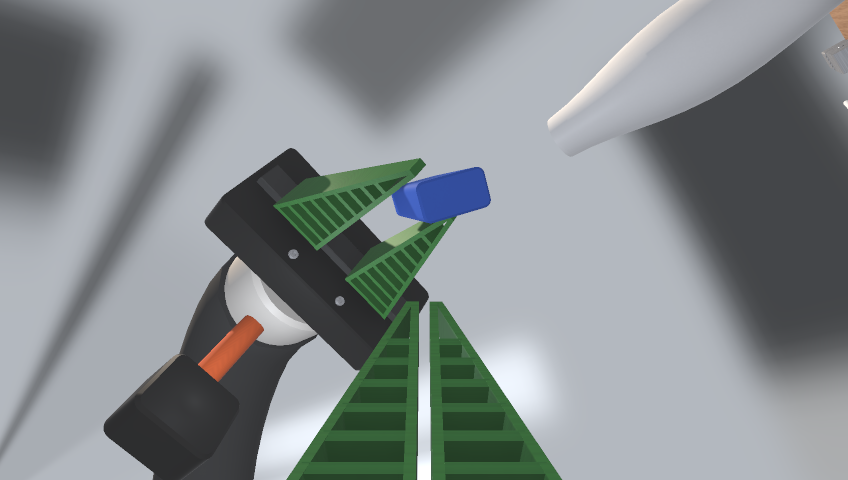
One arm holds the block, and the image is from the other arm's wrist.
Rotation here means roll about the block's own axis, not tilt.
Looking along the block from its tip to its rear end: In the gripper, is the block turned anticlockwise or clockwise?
Clockwise
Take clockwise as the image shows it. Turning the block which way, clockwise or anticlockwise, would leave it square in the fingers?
Anticlockwise
